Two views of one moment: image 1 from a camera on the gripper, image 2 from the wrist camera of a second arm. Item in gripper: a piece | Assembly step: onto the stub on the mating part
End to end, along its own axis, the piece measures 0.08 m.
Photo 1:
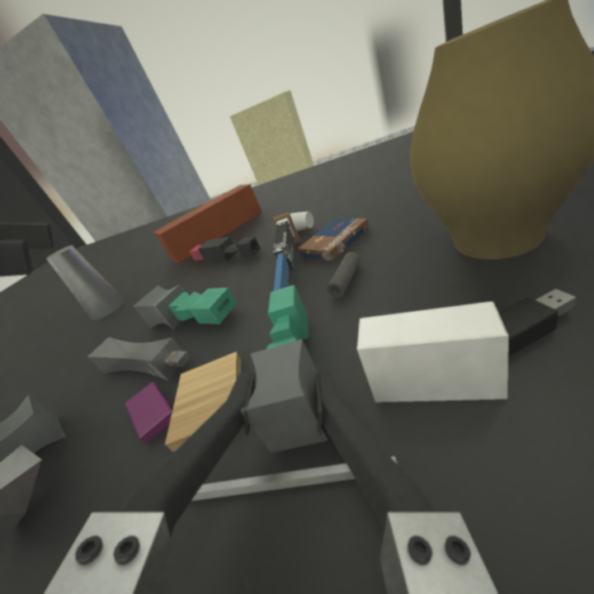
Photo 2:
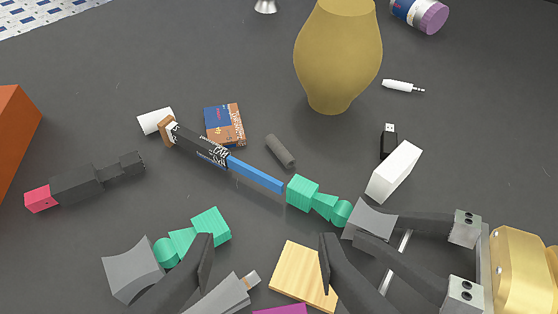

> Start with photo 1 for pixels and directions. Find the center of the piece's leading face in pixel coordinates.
(289, 304)
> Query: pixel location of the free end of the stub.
(280, 301)
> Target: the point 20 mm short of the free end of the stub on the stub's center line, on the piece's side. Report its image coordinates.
(278, 321)
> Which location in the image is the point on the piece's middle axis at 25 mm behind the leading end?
(288, 331)
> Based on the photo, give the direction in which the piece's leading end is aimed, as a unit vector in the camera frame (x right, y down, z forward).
[-0.01, -0.55, 0.84]
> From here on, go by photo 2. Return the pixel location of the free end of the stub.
(282, 189)
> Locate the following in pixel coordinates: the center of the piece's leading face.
(290, 187)
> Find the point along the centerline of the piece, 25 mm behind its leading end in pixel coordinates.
(318, 202)
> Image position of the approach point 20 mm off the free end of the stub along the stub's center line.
(304, 201)
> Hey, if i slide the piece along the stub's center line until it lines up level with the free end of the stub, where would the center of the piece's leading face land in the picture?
(285, 185)
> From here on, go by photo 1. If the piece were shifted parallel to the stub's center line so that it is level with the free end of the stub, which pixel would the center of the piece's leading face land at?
(289, 299)
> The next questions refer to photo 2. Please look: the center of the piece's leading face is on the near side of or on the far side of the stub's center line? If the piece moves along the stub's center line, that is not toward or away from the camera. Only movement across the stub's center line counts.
far side
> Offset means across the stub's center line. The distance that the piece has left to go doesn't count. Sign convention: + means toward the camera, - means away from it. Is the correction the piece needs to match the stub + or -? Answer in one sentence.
The correction is +.
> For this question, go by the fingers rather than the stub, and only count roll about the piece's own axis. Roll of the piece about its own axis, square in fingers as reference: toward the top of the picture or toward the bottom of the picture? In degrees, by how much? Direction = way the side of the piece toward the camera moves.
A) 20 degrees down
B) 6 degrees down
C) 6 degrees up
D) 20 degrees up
A
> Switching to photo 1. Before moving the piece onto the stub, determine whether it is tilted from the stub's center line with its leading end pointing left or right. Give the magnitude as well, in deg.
0 degrees
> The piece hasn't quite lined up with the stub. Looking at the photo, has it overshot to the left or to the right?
It has overshot to the right.
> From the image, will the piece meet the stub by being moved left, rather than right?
Yes
